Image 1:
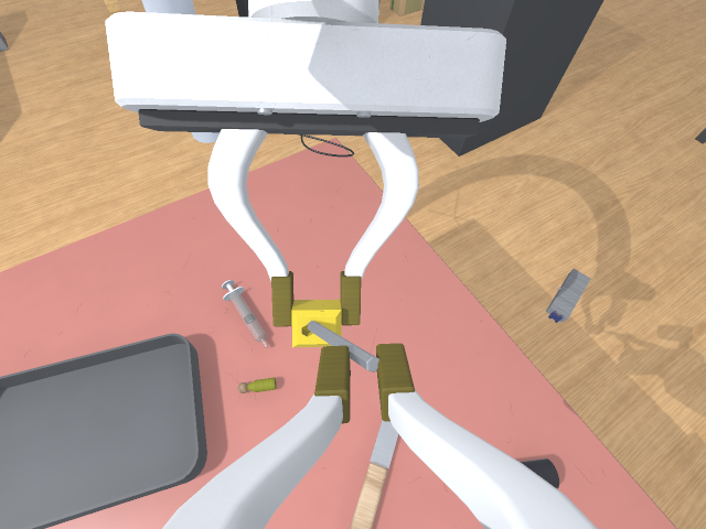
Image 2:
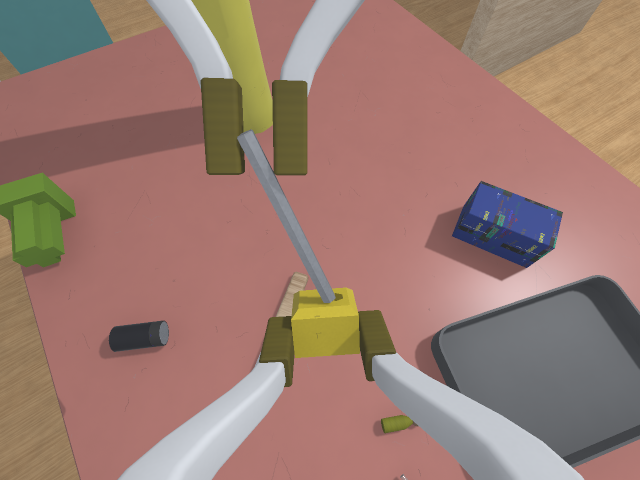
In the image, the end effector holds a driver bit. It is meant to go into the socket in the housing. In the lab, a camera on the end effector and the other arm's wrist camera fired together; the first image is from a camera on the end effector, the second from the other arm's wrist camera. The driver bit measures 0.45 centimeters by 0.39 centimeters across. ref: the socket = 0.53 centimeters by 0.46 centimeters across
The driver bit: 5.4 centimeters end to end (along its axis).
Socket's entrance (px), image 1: [307, 330]
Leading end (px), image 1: [312, 325]
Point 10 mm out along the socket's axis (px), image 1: [306, 341]
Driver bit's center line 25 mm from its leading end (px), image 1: [334, 339]
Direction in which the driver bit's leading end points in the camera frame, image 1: [-0.40, -0.05, 0.91]
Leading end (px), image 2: [329, 298]
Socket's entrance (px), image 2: [335, 296]
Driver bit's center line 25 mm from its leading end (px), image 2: [295, 233]
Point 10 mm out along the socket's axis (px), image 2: [333, 268]
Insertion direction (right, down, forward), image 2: [0.06, 0.94, 0.33]
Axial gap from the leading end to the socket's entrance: 0.8 mm
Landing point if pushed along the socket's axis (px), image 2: [329, 301]
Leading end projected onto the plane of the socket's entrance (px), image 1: [312, 324]
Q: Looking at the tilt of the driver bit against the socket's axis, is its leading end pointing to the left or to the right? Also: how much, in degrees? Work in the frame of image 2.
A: 19° right
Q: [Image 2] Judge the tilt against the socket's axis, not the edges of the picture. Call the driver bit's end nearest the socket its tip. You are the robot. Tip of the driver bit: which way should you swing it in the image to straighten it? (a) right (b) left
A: b
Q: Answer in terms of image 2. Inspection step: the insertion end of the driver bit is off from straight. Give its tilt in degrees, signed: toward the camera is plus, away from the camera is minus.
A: -10°
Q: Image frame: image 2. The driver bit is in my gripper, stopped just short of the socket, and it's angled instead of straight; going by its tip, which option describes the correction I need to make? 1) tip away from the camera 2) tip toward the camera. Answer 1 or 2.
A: 2
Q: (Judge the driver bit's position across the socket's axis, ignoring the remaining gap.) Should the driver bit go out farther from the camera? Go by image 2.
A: Yes
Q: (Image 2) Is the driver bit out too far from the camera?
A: No
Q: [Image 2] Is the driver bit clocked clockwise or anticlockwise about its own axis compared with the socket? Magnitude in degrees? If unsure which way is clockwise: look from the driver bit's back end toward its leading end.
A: 4° anticlockwise
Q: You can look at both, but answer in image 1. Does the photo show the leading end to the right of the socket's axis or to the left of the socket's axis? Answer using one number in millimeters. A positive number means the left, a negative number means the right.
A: -1.7
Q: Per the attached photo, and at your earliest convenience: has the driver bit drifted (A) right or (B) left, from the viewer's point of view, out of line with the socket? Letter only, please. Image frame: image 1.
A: A
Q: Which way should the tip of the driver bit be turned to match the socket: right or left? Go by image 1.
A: Right
